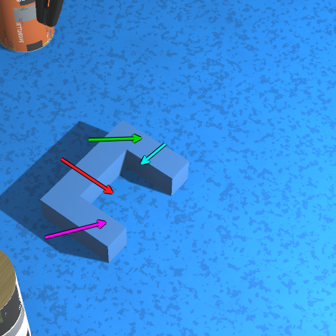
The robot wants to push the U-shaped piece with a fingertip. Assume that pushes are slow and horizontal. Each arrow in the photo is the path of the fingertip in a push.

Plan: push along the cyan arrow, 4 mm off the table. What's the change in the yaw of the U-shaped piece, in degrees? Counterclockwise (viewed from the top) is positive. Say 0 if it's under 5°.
0
